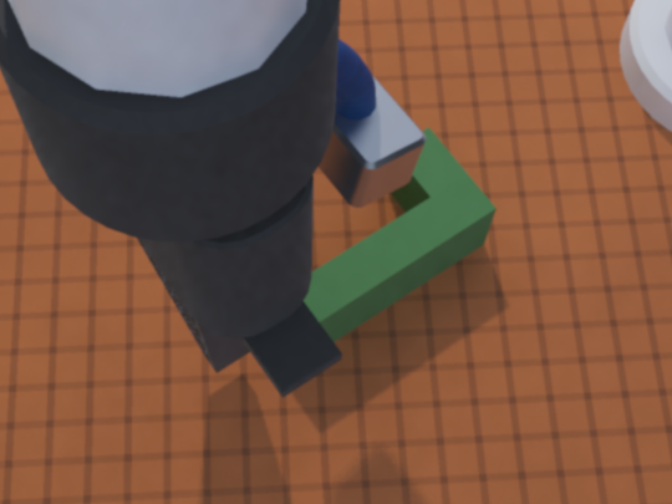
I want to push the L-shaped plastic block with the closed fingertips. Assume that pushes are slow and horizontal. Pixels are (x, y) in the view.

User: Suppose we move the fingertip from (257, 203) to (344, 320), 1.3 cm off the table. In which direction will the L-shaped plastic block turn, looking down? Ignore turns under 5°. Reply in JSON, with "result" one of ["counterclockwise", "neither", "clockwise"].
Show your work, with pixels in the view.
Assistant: In the view, it goes mostly down.
The center of mass is at (395, 248).
The push's line passes left of the center of mass.
Pushing down, left of the center of mass, turns it counterclockwise.
Answer: {"result": "counterclockwise"}
